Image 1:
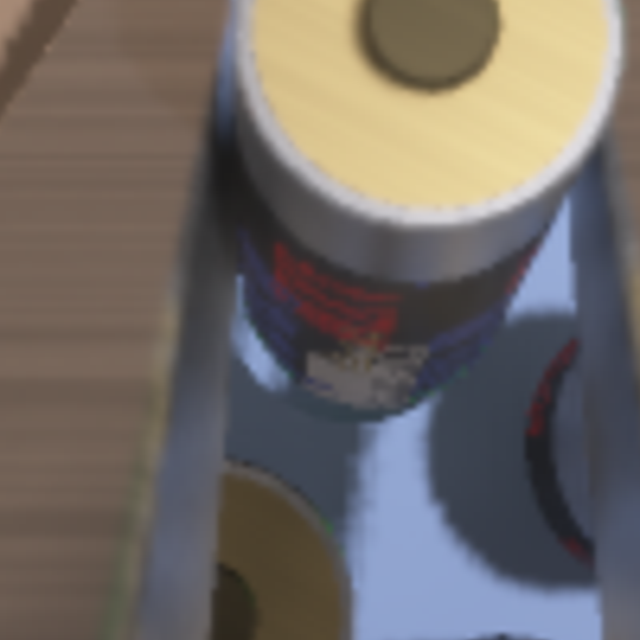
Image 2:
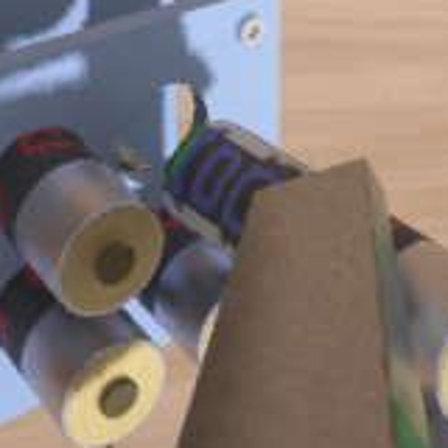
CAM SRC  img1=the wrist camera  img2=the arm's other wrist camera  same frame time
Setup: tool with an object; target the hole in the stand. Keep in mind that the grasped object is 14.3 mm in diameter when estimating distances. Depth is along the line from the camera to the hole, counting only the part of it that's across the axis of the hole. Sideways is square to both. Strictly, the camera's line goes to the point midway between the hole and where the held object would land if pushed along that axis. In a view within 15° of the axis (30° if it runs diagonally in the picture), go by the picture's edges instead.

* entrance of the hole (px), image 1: [355, 283]
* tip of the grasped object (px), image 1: [375, 263]
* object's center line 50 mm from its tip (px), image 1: [430, 27]
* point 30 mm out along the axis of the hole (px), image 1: [405, 225]
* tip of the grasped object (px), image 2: [206, 171]
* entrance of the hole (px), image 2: [163, 134]
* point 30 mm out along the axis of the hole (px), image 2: [290, 242]
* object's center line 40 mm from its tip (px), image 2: [418, 310]
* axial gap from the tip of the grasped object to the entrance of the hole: 11 mm
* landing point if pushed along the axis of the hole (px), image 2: [164, 134]
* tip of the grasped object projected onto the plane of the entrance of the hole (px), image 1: [358, 282]
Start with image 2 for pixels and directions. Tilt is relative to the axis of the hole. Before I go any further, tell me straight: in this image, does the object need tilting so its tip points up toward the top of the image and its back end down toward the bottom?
Yes
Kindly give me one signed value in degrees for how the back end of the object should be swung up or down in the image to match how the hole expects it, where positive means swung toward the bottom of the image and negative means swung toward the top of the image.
+5°
